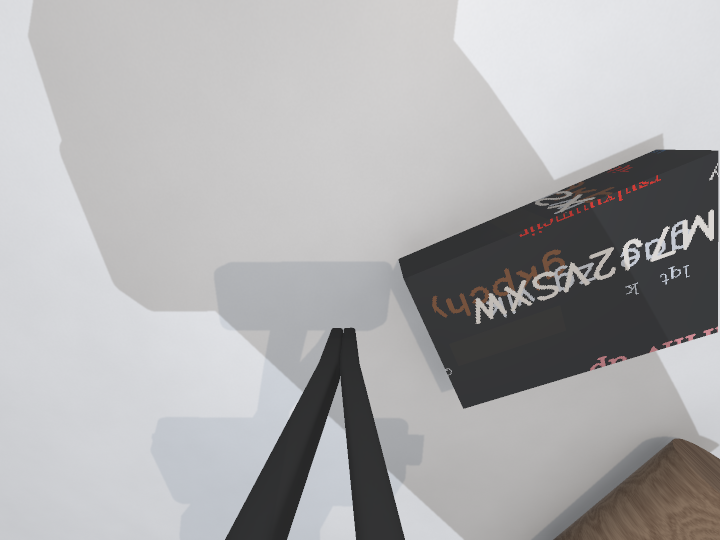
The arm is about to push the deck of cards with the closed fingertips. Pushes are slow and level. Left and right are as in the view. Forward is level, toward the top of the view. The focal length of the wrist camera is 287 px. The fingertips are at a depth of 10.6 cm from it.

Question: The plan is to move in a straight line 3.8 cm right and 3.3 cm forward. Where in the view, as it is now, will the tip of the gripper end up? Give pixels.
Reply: (459, 255)

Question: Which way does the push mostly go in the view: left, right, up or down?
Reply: right

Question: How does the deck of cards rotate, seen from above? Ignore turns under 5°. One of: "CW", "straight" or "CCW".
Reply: CW

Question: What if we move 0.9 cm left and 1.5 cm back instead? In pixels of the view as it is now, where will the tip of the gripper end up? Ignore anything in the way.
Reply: (320, 368)

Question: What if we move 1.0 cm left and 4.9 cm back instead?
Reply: (322, 430)

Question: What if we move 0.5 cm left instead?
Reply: (329, 337)

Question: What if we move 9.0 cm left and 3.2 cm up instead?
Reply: (5, 406)

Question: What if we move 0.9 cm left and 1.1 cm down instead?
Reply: (322, 321)
